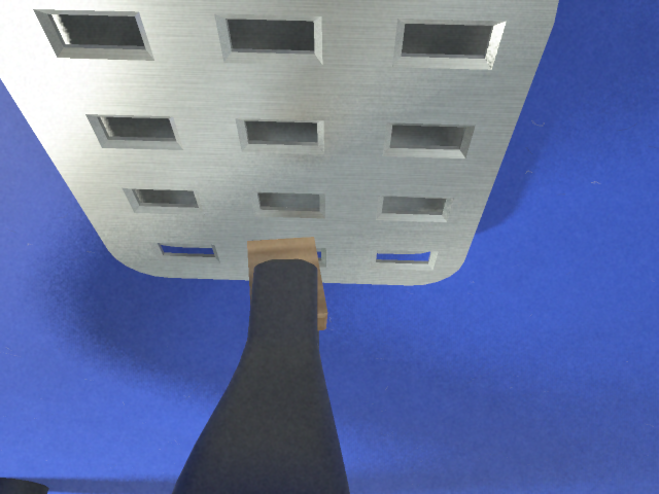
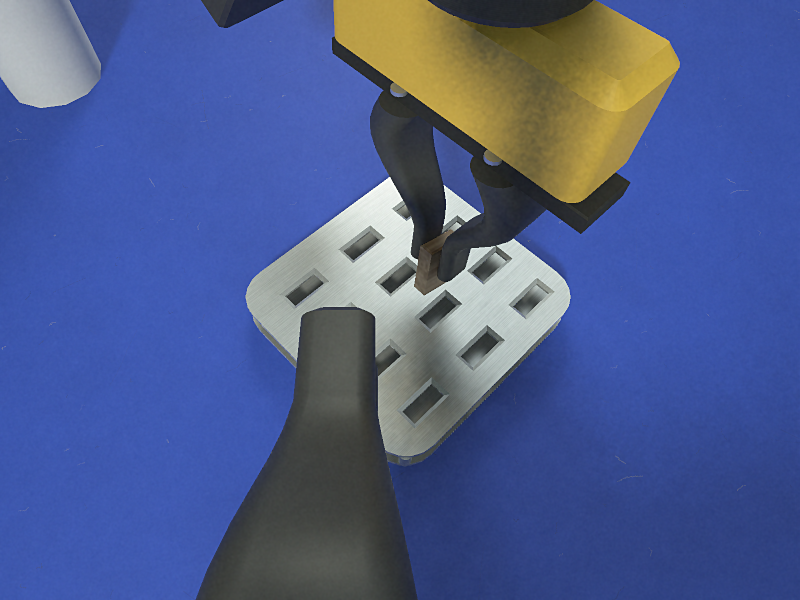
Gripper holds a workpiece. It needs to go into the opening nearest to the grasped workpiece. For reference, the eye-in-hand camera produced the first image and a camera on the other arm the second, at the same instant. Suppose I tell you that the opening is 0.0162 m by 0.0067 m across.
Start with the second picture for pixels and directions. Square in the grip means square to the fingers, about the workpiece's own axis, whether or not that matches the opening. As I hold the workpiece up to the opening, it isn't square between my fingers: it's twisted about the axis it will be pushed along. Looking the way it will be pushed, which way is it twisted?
Clockwise
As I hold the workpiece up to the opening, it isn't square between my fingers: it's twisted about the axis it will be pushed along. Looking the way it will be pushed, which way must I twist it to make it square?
Counterclockwise
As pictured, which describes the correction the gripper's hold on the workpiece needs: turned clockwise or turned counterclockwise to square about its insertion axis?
It needs to be turned counterclockwise.
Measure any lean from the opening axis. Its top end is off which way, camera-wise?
Away from the camera.
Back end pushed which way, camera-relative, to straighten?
Toward the camera.
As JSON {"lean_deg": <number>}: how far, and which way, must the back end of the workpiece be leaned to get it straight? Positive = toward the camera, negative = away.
{"lean_deg": 12}
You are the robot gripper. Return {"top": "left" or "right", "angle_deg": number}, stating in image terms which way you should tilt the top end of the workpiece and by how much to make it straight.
{"top": "left", "angle_deg": 2}
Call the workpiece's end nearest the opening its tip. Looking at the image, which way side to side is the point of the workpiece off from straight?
Left
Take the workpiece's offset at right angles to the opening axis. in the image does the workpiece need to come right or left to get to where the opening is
right
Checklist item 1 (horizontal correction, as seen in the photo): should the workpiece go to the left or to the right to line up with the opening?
Right
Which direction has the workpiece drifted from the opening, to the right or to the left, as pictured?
It has drifted to the left.
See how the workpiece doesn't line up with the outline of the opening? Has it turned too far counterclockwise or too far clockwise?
clockwise
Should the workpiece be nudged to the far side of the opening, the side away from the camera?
No
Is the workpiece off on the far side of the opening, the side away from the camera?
Yes
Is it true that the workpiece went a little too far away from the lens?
Yes
